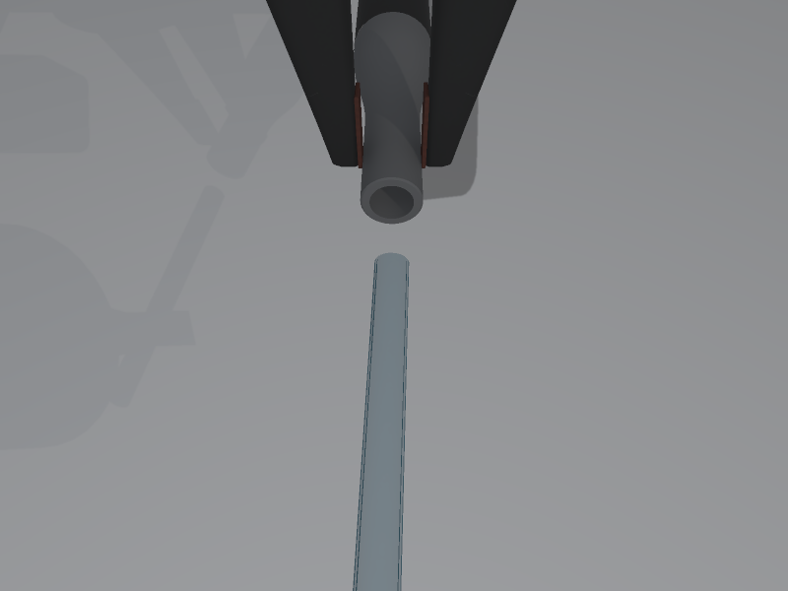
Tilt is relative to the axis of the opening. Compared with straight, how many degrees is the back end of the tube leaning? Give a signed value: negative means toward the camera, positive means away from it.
+5°

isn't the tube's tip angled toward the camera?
yes

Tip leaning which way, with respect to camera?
Toward the camera.

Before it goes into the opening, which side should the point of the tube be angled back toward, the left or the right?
It should be angled back toward the left.

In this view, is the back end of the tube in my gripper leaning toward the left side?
Yes

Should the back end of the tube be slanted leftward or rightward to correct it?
It should be slanted rightward.

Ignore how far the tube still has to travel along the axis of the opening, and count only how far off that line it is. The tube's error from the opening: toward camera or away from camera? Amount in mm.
Away from camera, 1.6 mm.
